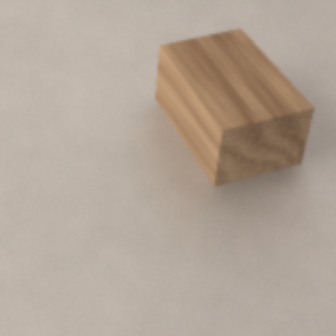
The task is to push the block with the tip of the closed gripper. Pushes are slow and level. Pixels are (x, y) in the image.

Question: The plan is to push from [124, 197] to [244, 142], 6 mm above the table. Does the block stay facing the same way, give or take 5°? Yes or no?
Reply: No

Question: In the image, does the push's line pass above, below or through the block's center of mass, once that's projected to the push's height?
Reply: Below it

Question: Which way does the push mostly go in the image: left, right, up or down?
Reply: right
